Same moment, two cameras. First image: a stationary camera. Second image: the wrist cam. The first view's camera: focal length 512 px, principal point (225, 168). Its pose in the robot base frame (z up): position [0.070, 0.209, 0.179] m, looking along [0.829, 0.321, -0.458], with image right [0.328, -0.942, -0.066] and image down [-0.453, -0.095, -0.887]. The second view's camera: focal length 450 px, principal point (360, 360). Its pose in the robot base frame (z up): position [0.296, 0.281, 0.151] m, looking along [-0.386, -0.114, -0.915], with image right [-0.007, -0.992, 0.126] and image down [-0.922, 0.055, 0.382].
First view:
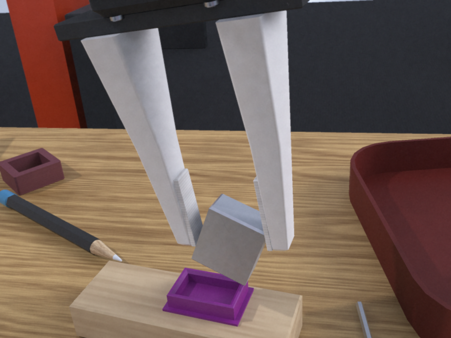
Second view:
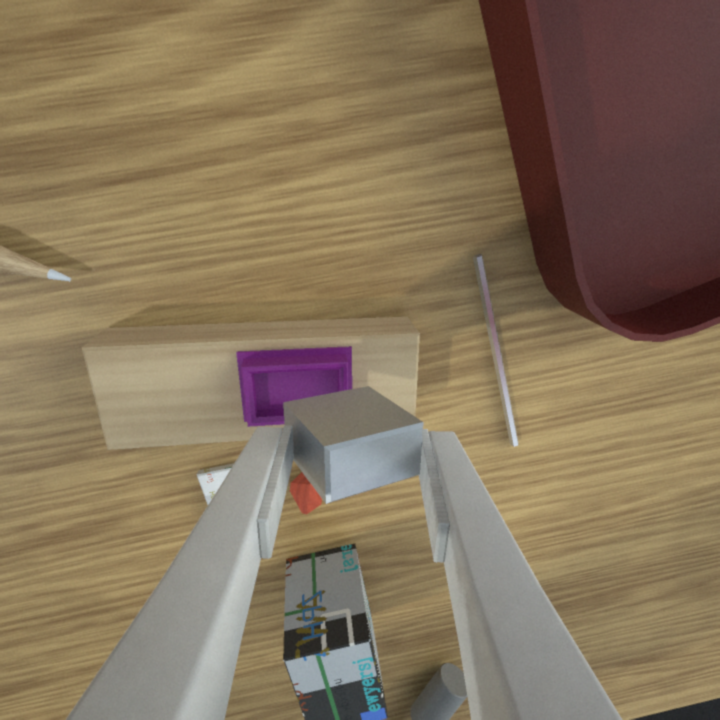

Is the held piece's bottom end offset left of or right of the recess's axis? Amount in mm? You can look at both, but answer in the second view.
right, 8.4 mm
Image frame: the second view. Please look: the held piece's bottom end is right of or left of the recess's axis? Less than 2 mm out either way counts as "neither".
right
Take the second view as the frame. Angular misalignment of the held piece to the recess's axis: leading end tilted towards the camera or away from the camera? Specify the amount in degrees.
away, 4.7°
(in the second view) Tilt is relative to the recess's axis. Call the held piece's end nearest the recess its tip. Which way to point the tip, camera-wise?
Toward the camera.
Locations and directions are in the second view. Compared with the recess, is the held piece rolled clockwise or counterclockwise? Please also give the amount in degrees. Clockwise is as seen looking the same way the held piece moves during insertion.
clockwise, 1.3°
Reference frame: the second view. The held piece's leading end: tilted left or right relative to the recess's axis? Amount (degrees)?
left, 20.4°
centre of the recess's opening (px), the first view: (207, 286)
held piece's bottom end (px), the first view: (223, 264)
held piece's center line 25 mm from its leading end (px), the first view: (240, 219)
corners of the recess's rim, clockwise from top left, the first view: (187, 271), (240, 280), (229, 302), (174, 291)
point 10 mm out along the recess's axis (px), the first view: (205, 268)
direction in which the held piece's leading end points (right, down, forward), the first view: [-0.29, 0.83, 0.48]
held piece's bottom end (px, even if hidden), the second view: (327, 416)
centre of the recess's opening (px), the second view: (297, 395)
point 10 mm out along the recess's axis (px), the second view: (296, 411)
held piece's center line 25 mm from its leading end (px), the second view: (370, 456)
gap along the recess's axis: 13.7 mm
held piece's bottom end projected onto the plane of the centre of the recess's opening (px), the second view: (324, 393)
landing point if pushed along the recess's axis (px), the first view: (225, 289)
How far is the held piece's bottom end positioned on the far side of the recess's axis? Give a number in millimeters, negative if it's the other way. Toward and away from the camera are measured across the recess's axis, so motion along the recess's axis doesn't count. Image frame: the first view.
-3.4
